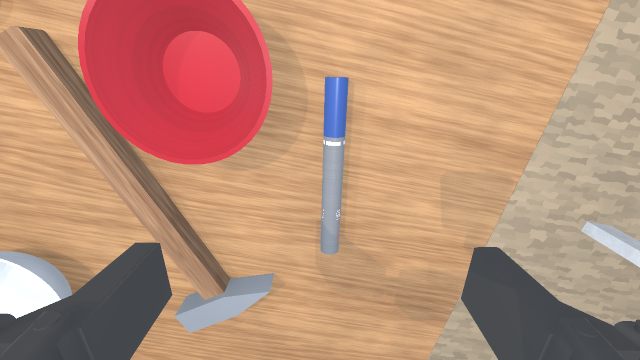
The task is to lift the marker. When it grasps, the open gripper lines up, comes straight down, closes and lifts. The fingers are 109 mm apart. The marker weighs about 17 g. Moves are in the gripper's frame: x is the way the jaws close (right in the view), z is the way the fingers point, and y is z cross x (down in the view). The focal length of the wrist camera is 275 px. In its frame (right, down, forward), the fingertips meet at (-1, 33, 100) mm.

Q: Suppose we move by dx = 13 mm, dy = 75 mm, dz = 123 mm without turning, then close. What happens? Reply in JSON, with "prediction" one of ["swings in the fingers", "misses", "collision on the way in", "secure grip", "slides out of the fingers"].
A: {"prediction": "secure grip"}

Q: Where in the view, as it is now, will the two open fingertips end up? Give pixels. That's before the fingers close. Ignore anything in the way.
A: (271, 244) and (394, 245)
